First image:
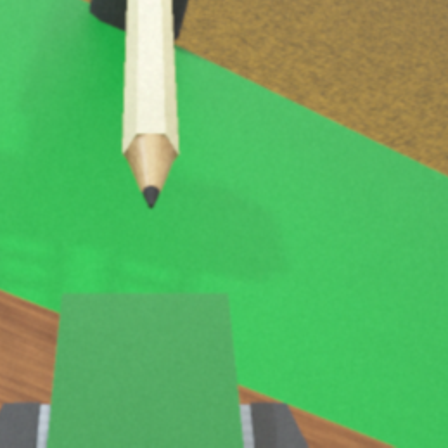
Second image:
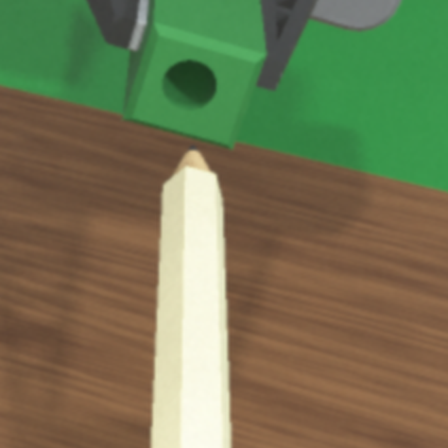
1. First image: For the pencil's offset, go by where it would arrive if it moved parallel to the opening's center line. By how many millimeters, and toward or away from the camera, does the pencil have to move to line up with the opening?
1.9 mm away from the camera.
